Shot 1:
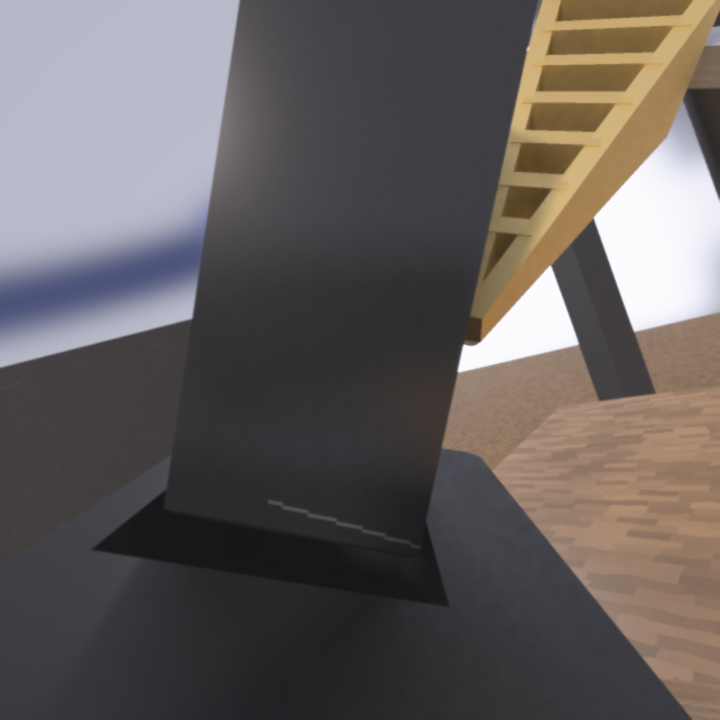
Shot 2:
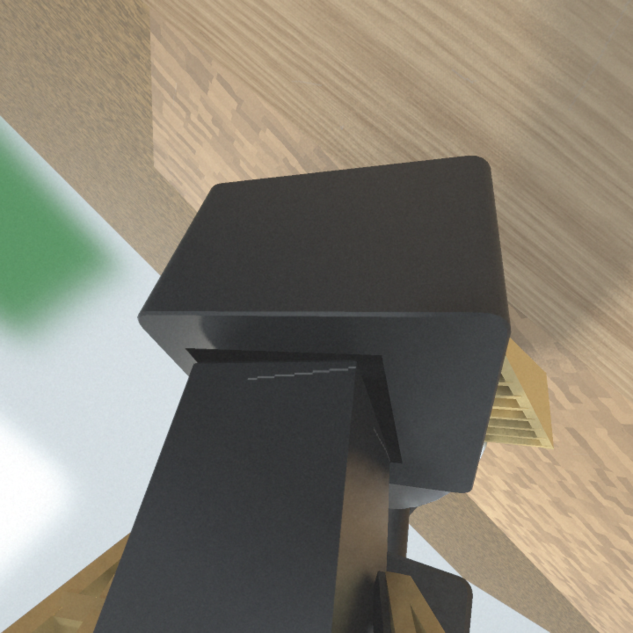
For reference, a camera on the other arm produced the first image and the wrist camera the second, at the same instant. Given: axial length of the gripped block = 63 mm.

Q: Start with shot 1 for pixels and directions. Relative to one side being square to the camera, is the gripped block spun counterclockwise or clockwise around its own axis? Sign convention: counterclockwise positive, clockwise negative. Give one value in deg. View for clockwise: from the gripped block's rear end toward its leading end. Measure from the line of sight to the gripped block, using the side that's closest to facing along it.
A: -3
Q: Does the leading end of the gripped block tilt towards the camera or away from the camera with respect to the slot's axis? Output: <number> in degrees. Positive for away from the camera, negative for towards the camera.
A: 1
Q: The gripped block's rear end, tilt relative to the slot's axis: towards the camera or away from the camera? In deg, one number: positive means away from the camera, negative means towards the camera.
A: -1
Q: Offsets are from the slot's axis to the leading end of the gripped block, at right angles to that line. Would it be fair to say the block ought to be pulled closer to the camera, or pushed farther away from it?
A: pulled
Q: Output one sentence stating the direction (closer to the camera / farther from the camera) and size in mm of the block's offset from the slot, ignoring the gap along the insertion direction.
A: The block is 3.3 mm farther from the camera.
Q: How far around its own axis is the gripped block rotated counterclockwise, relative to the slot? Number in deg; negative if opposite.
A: 2
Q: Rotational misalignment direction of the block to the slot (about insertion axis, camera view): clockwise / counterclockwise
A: counterclockwise
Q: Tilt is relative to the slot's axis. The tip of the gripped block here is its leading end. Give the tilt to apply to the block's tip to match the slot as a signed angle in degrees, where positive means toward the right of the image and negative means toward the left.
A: +3°
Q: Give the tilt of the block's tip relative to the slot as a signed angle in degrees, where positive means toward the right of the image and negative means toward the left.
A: -3°
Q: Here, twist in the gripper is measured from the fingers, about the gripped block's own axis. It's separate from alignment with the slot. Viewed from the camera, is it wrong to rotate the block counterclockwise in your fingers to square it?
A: Yes
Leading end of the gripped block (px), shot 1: (311, 471)
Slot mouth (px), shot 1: (306, 485)
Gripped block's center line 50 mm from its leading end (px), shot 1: (370, 153)
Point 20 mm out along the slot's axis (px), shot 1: (323, 357)
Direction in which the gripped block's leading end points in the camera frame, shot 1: [-0.19, 0.98, 0.10]
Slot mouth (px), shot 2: (310, 414)
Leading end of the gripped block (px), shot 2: (306, 413)
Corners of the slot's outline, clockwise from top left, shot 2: (184, 347), (381, 355), (402, 463), (271, 447)
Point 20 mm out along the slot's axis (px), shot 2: (289, 514)
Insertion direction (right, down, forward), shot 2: [0.20, -0.79, 0.58]
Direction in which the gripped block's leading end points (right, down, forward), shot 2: [0.15, -0.80, 0.59]
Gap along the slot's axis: 1.1 mm
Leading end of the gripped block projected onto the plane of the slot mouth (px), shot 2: (307, 408)
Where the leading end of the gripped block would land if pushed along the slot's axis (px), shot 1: (310, 478)
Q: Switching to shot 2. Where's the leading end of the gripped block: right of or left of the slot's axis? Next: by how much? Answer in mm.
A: Left, 0.9 mm
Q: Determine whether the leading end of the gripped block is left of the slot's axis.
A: Yes
